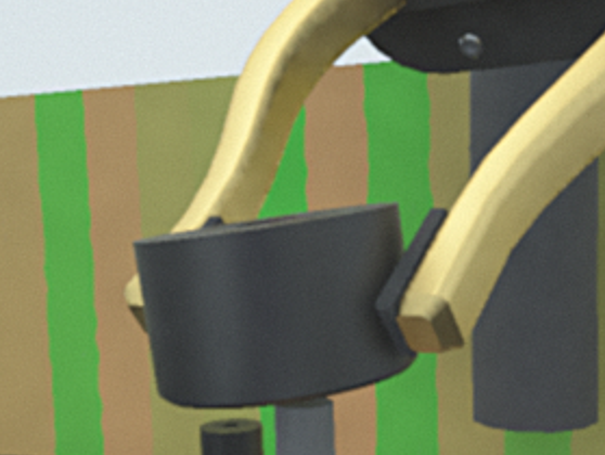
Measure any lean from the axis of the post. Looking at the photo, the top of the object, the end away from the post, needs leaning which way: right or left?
right
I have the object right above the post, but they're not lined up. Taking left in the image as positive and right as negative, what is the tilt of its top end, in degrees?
6°
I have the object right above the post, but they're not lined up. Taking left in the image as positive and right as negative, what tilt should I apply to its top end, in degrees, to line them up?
-6°
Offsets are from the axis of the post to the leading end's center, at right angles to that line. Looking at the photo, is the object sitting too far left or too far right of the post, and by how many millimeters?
Too far left, 1.6 mm
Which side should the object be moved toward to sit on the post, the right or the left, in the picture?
right
